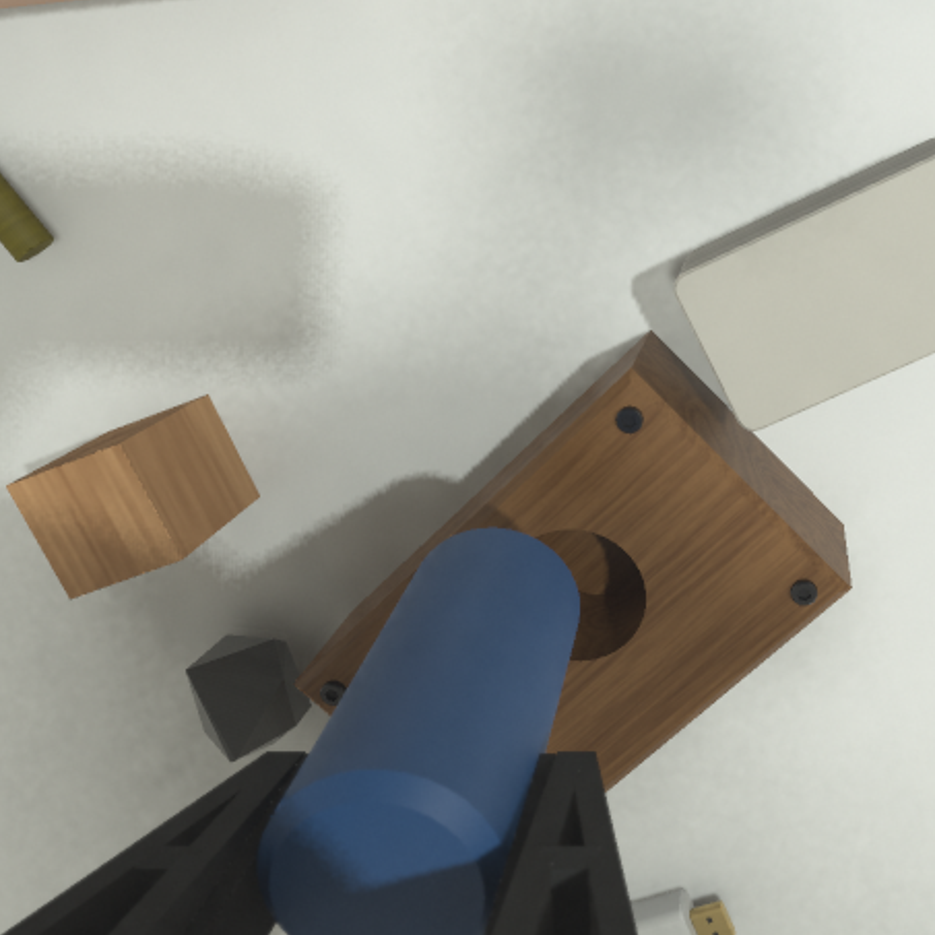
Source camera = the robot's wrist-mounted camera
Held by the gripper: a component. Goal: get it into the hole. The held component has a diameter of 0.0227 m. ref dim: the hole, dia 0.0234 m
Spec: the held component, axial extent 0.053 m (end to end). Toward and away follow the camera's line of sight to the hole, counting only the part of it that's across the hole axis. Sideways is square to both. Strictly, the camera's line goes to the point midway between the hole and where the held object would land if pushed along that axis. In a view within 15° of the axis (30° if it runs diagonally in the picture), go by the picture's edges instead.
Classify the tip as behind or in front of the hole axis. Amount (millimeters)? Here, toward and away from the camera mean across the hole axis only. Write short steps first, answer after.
Tip at (498, 598), hole at (574, 596)
Gap along the axis ≈ 25.3 mm
Pushed straight in, it lands at (539, 523)
Its miss has a component of 52.3 px toward the viewer
Scale that way ≈ 5.69 px/mm
Offset = 52.3 / 5.69 = 9.2 mm
So: 9.2 mm in front
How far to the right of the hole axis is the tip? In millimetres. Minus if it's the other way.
-10.0
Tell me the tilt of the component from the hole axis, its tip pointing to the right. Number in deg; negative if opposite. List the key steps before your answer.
Tip at (498, 598)
50 mm back along its center line: (387, 867)
If it were straight, that would be at (358, 856)
The difference has a component of 31.2 px to the right
At about 11.0 px/mm, that's 31.2 / 11.0 = 2.8 mm
Its back end leans asin(2.8 / 50) = 3° that way, so its tip points to the left
So: -3
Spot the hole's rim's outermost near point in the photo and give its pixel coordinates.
(602, 536)
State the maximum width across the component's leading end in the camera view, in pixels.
140
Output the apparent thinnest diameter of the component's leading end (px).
124
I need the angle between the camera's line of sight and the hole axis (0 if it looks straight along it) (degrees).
29
